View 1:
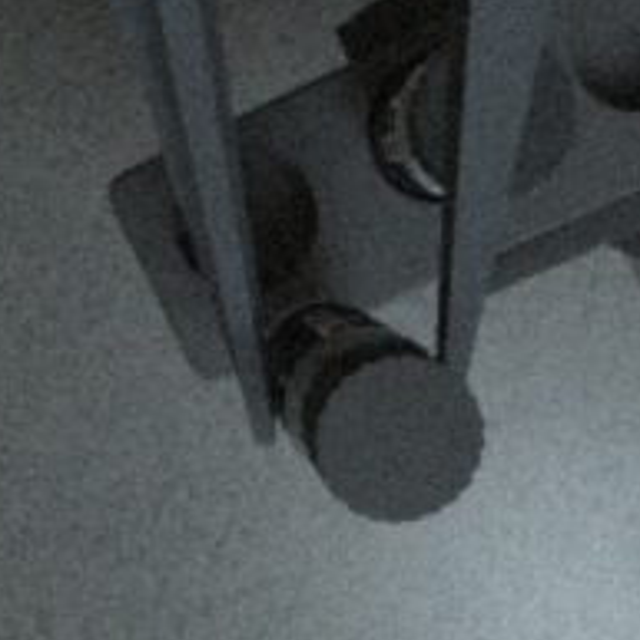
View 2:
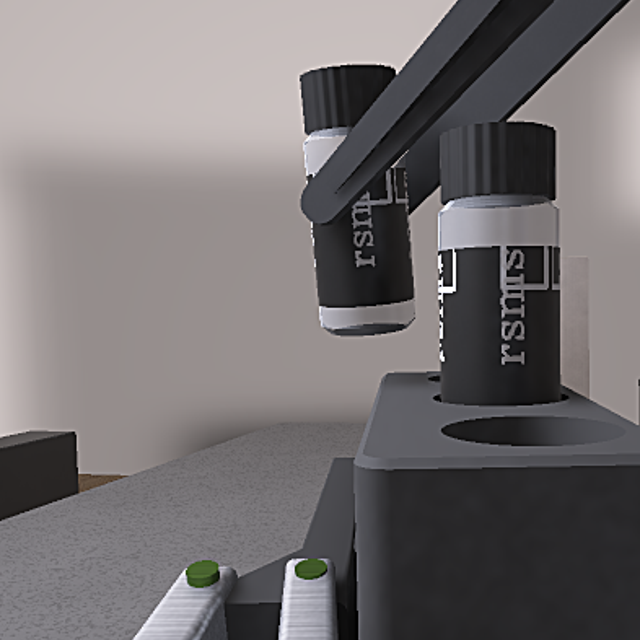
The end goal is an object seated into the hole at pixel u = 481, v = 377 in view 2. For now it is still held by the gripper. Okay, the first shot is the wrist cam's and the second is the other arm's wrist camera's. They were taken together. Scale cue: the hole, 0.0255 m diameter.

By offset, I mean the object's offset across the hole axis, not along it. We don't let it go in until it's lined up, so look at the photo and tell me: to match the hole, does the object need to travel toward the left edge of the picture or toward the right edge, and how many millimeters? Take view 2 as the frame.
Toward the right edge, 26.2 mm

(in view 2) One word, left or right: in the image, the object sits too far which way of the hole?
left

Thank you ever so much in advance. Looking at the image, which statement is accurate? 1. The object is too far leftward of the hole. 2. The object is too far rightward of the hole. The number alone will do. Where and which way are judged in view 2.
1

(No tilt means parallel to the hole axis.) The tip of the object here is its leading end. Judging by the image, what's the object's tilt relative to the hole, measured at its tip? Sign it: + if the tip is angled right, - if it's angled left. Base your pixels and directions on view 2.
2.8°

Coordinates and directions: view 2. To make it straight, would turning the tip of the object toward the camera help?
Yes

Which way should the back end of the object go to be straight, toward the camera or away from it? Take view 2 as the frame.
Away from the camera, by 6.8°.

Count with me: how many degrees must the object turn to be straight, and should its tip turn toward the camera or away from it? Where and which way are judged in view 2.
6.8 degrees, toward the camera.

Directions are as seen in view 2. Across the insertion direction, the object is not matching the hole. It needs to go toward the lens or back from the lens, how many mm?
Back from the lens, 2.2 mm.

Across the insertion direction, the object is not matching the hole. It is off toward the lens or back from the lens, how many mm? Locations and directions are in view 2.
Toward the lens, 2.2 mm.
